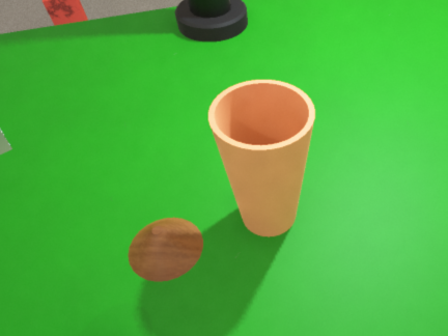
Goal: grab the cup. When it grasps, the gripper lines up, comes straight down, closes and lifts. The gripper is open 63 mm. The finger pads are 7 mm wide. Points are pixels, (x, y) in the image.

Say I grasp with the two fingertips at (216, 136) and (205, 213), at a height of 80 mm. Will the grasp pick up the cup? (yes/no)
no
